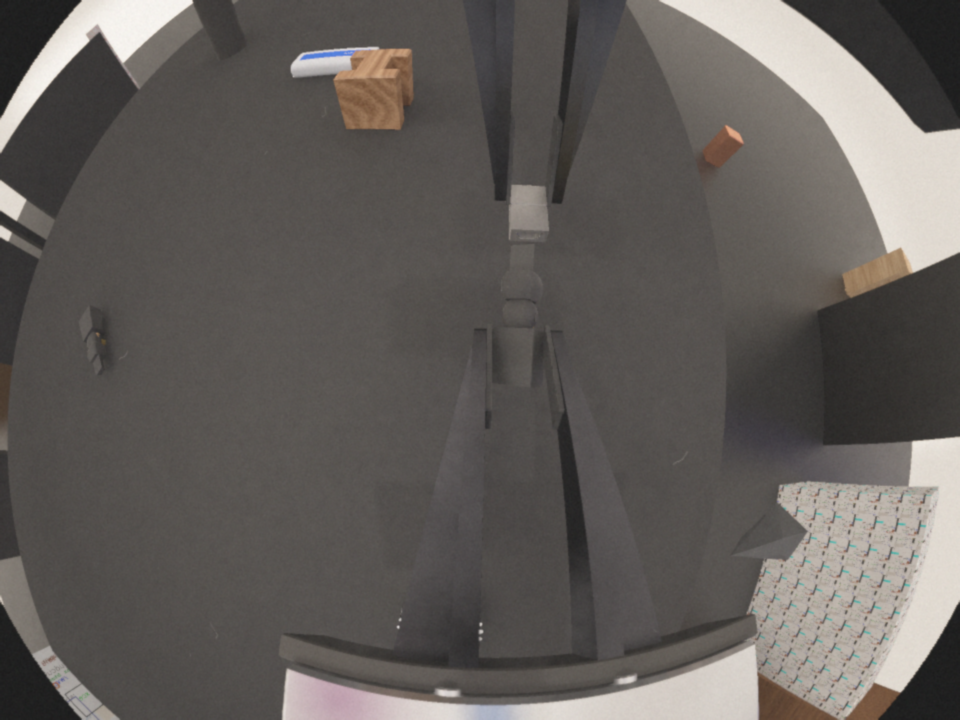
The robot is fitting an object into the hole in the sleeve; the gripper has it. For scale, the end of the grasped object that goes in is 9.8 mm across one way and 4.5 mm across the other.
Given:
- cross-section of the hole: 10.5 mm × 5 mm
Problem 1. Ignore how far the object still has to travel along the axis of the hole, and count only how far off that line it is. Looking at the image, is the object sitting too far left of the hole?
Yes
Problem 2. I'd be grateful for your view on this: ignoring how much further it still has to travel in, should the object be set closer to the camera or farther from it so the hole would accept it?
farther
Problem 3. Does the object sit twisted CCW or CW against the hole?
It sits twisted 27° CCW.
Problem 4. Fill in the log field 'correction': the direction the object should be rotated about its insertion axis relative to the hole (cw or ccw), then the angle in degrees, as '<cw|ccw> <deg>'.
cw 27
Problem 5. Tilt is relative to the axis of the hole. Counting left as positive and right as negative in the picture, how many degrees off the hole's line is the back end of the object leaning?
5°
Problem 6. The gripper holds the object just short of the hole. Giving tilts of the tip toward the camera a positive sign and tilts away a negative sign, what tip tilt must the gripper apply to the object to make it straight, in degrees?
-8°
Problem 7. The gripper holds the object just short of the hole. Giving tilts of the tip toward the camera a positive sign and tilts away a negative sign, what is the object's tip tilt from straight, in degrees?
+8°
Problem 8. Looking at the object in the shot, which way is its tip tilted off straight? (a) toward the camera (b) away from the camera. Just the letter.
a
